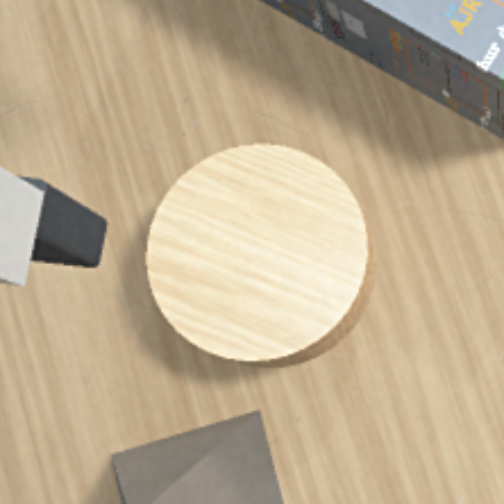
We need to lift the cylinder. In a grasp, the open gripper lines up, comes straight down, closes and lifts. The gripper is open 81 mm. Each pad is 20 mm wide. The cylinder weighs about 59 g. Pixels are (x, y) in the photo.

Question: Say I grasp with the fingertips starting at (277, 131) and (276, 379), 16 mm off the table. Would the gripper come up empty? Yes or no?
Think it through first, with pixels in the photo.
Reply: Way in: clear.
The fingers overlap it by 10 mm from their tips.
Width at the pads: 67 mm
Once gripped, the pads press on it head-on.
Weight: about 59 g
Center of mass: (266, 258), 4 mm horizontally from the middle of where it's gripped
The pads can hold that.
Answer: No
